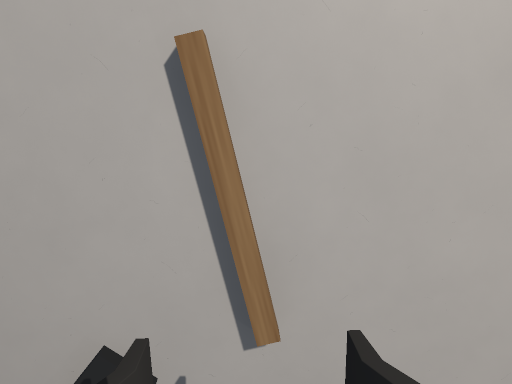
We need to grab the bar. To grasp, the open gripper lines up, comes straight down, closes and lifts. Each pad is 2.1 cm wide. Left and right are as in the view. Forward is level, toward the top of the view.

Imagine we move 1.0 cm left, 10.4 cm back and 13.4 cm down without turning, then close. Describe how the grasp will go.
The fingers miss it, and close on air.
